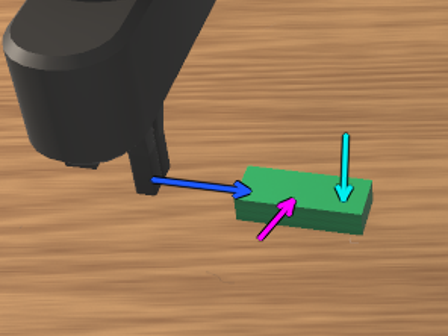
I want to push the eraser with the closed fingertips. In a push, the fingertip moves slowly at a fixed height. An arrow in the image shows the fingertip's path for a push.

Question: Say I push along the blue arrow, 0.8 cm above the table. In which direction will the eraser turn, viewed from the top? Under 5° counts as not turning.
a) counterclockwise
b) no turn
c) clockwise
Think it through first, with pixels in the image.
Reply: The push goes from [153, 179] to [248, 191].
In the image, it goes mostly right.
The center of mass is at [304, 200].
The push's line passes through the center of mass.
Pushing right, through the center of mass, slides it with almost no turn.
Answer: b
